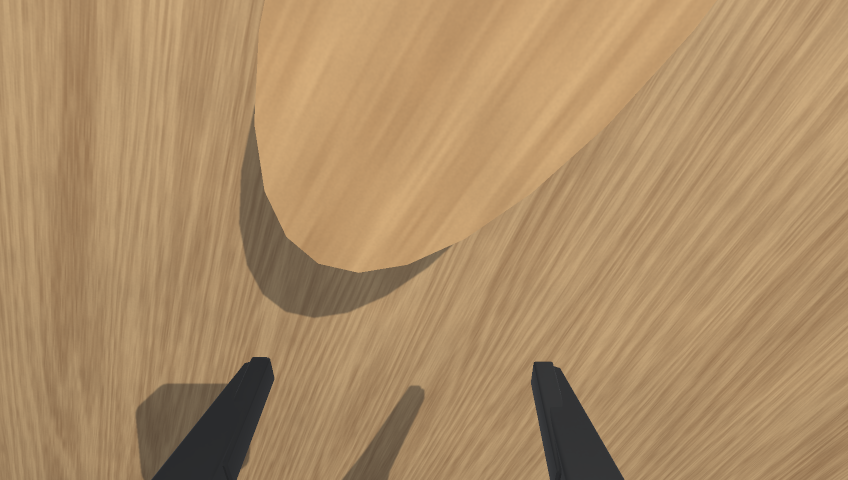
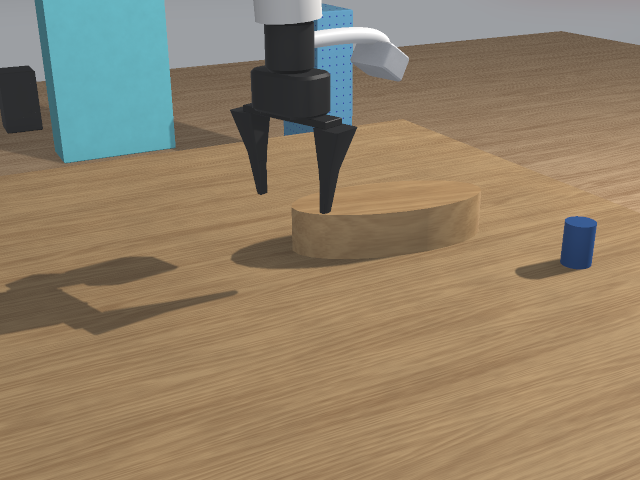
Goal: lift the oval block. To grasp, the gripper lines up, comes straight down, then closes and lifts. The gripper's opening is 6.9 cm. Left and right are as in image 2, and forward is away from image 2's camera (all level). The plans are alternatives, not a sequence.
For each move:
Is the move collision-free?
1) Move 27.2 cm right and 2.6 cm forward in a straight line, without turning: Yes
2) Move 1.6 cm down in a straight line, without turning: Yes
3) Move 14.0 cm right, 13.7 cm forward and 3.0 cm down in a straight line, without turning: No
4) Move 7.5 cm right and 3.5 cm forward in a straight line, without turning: Yes
